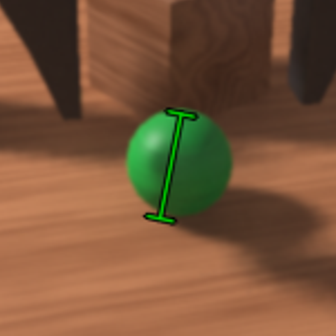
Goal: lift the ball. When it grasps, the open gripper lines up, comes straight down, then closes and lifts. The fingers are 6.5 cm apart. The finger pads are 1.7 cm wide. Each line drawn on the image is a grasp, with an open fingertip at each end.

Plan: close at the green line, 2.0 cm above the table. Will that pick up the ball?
Yes.
